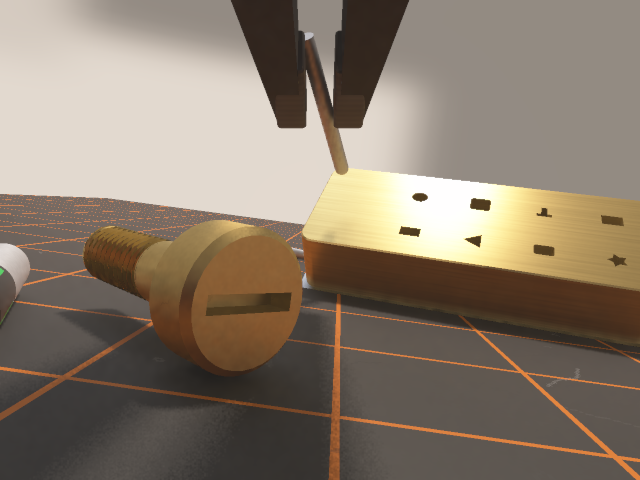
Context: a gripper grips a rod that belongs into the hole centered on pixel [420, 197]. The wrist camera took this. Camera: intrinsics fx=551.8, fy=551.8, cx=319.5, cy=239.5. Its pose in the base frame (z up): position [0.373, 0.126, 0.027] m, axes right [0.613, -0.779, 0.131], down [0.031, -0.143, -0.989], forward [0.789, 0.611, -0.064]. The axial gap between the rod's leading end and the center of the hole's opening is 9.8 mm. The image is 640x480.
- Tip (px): (343, 173)
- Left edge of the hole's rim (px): (412, 197)
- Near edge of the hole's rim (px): (420, 201)
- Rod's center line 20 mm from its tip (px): (328, 120)
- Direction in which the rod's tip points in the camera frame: [0.24, 0.69, 0.68]
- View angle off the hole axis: 55 deg
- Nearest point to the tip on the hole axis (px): (421, 171)
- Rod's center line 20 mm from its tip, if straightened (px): (340, 115)
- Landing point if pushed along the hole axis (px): (344, 198)
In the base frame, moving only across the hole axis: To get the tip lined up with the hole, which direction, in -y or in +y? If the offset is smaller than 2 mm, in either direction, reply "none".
-y
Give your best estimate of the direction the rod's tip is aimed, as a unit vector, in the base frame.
[0.71, 0.13, -0.70]
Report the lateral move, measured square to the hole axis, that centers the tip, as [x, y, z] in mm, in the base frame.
[13.4, -20.2, 3.7]
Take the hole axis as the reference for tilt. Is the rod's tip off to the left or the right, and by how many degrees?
The right, 10°
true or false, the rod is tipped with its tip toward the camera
false
